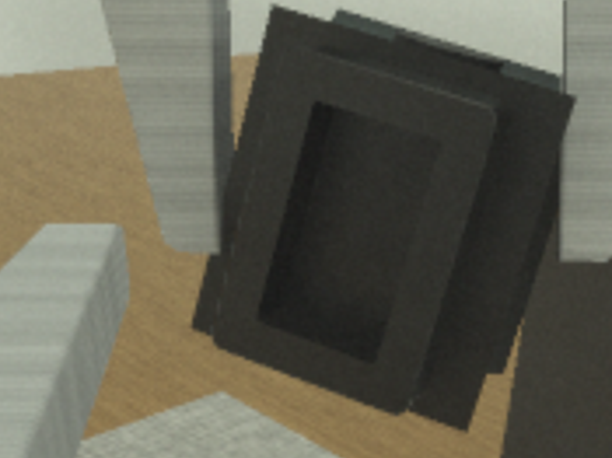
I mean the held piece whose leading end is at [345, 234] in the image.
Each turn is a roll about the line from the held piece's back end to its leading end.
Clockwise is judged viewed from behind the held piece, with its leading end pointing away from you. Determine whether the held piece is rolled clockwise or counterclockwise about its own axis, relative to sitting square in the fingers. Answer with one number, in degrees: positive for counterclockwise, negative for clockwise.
+17
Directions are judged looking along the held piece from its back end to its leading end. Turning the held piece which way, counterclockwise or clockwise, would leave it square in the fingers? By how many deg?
clockwise, 17°
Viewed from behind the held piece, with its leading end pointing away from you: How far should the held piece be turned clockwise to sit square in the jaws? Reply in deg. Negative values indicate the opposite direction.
+17
